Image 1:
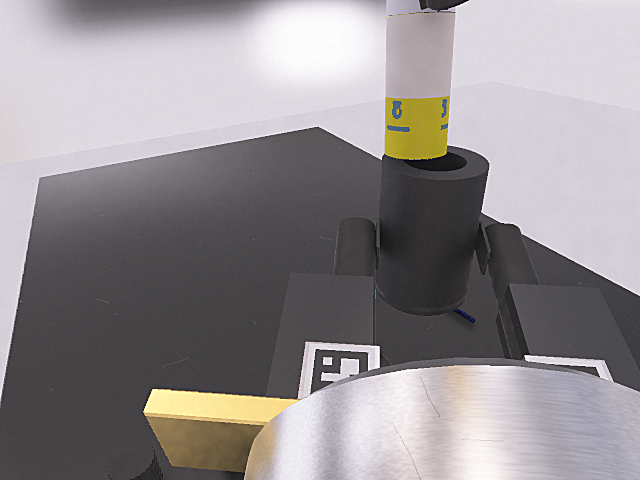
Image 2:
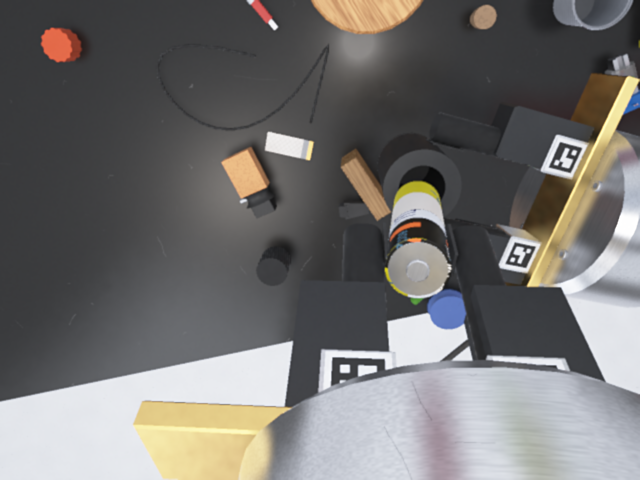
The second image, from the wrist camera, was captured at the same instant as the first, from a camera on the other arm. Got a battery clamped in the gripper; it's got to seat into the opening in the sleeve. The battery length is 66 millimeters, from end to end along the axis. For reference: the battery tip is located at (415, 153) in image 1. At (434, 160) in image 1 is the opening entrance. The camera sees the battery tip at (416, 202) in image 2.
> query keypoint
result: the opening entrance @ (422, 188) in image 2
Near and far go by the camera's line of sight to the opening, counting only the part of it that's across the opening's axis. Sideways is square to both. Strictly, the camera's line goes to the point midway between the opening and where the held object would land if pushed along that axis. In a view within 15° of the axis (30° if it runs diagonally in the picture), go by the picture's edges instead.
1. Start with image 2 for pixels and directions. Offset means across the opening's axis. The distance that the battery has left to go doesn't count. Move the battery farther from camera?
No
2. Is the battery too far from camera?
Yes
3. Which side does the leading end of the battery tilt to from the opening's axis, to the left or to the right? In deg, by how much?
right, 6°
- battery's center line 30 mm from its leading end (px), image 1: (419, 45)
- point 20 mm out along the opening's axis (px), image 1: (442, 91)
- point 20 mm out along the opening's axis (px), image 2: (429, 202)
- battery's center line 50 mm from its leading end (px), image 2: (417, 249)
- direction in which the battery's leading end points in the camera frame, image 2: [0.19, -0.36, 0.91]
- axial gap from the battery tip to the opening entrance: 2 mm
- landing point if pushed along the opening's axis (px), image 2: (416, 201)
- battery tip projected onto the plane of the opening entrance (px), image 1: (414, 159)
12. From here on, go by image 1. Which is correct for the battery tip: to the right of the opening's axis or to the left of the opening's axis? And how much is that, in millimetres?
left, 6 mm
